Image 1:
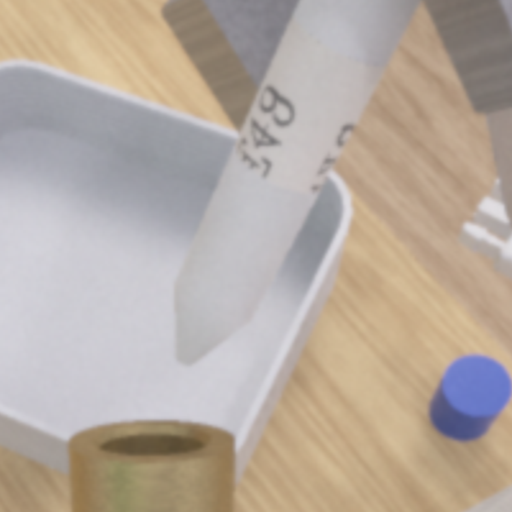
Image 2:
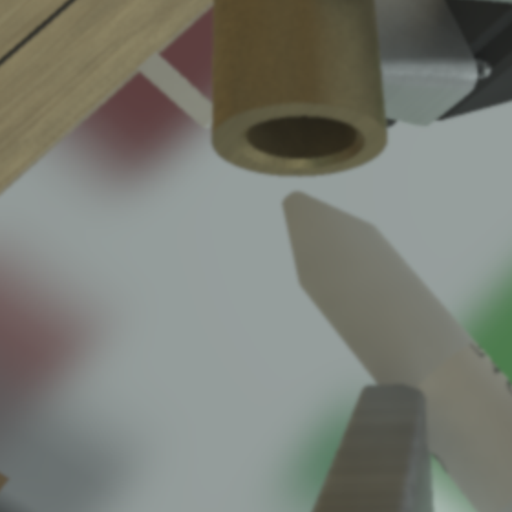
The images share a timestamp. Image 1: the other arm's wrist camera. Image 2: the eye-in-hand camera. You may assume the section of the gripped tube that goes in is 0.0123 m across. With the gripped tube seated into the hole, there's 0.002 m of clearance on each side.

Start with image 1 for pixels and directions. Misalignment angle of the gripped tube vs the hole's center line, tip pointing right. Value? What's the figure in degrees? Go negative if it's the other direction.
-22
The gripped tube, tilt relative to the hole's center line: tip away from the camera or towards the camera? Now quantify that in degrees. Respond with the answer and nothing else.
away, 26 deg
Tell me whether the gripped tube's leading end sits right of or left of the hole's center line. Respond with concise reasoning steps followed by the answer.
Tip at (184, 359), hole at (151, 439)
Gap along the axis ≈ 11.3 mm
Pushed straight in, it lands at (184, 432)
Its miss has a component of 33.0 px right
Scale that way ≈ 6.47 px/mm
Offset = 33.0 / 6.47 = 5.1 mm
Final answer: right
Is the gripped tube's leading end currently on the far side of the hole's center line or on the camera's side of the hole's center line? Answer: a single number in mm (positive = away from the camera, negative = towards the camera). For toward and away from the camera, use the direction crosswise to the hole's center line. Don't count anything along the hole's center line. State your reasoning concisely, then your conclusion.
Image 1: tip at (184, 359), hole at (151, 439)
Image 2: tip at (291, 198), hole at (303, 144)
Let g be the gap along the axis, d the offset away from image 1's camera, and s the offset to the right in image 1
s ≈ 5.1 mm
In image 1 it looks 12.0 mm out along the axis: 0.97 g + 0.25 d = 12.0
In image 2 it looks -1.8 mm across the axis (right is positive): -0.91 d + 0.41 s = -1.8
Solving: g = 11.3 mm, d = 4.3 mm
Final answer: 4.3
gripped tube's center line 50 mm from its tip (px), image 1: (351, 17)
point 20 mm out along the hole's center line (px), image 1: (149, 304)
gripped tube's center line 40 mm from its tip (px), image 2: (482, 430)
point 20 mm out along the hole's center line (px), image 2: (308, 271)
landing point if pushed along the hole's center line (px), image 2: (289, 125)
